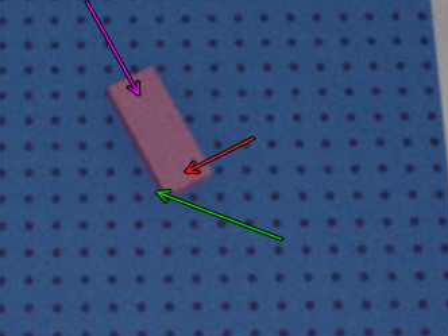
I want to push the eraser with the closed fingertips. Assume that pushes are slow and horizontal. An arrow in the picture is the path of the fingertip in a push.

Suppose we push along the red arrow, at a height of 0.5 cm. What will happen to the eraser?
It slides, and turns clockwise by about 15° (seen from above).
